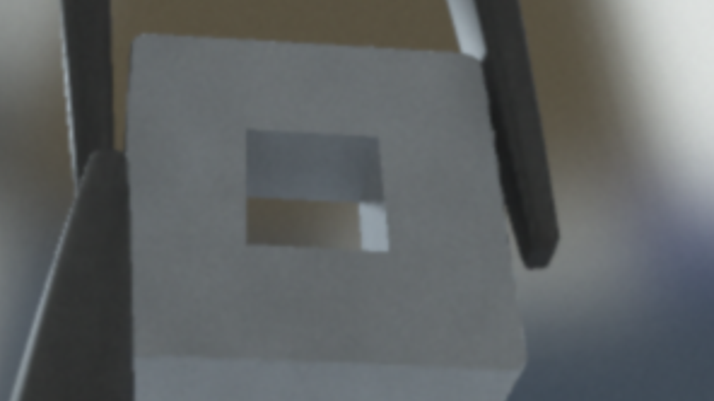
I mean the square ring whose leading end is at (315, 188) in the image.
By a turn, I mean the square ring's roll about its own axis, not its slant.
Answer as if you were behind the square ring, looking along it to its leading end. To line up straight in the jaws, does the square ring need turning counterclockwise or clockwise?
Clockwise

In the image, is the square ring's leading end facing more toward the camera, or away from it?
Toward

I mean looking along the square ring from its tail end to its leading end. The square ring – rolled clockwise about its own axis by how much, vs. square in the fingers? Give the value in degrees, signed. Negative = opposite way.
-4.4

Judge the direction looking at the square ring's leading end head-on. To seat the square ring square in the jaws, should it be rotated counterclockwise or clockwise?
Counterclockwise
